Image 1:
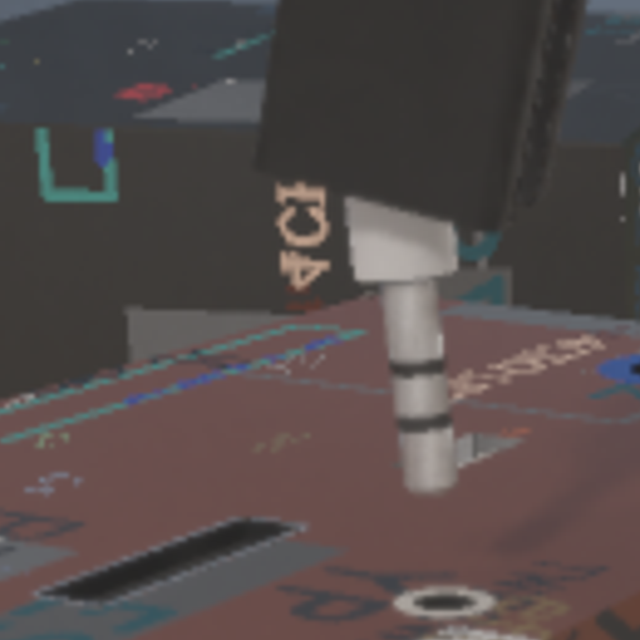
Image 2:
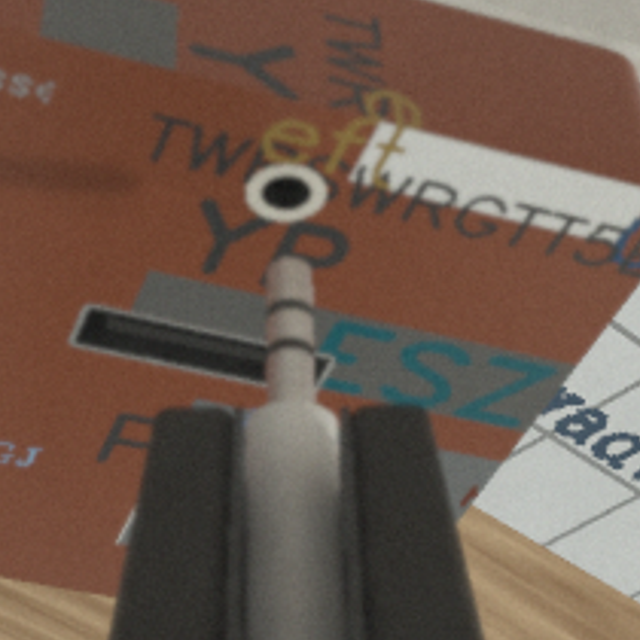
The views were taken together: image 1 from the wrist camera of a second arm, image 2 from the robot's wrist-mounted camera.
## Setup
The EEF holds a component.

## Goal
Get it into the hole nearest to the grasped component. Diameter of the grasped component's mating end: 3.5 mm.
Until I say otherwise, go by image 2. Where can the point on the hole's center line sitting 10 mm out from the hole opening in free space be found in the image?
[290, 287]

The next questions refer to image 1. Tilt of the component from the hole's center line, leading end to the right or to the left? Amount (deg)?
right, 5 deg

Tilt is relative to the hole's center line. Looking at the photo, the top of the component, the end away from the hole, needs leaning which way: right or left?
right

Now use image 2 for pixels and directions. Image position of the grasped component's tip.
[288, 266]

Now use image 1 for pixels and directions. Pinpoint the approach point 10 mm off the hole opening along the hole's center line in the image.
[439, 452]

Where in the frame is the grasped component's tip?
[432, 491]

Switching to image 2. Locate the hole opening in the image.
[286, 192]

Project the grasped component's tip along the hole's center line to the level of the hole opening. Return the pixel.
[286, 197]

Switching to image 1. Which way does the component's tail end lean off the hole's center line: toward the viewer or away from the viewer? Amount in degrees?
away, 2 deg

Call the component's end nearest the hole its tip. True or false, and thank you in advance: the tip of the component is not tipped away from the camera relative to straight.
True

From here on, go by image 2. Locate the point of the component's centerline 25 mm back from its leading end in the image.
[294, 570]

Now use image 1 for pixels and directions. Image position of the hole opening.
[444, 602]

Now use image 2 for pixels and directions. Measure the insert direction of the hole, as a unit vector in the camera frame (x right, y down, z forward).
[-0.01, -0.62, 0.78]

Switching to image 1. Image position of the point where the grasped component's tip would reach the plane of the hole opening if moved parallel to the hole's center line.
[437, 602]

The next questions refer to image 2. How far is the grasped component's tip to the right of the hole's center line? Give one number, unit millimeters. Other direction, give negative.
0.0
